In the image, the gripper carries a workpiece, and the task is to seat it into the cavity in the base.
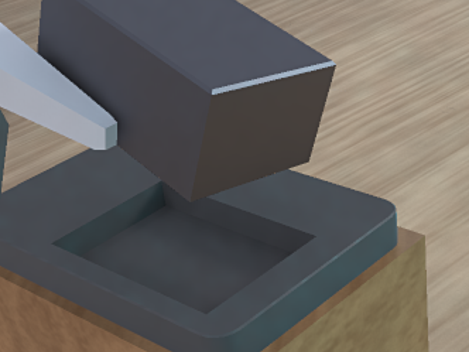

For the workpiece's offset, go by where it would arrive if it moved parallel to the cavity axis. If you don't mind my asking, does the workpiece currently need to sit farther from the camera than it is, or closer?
farther

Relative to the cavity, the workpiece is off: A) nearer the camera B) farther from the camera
A

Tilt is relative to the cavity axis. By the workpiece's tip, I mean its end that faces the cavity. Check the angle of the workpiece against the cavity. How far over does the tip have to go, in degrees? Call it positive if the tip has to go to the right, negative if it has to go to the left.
+18°

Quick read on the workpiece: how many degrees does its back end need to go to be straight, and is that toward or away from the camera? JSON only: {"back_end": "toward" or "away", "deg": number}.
{"back_end": "away", "deg": 7}

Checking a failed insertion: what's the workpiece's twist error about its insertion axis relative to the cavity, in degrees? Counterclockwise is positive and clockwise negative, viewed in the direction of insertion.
-3°

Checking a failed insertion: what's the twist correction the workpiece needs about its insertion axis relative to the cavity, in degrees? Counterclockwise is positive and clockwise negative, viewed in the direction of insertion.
3°

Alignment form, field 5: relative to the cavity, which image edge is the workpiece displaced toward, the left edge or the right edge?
Right edge
